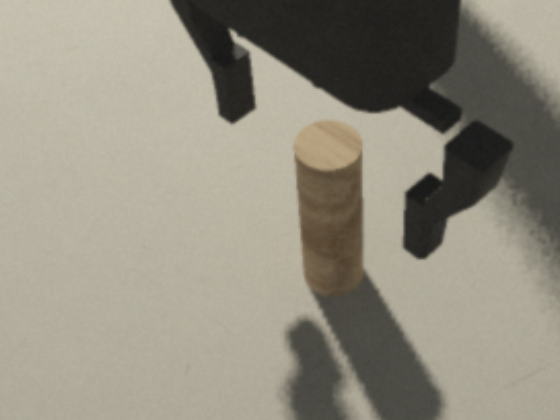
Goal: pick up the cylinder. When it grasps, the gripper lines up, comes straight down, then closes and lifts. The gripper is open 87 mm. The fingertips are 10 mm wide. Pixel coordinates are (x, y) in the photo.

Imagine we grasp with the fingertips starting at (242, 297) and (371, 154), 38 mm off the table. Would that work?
Yes.
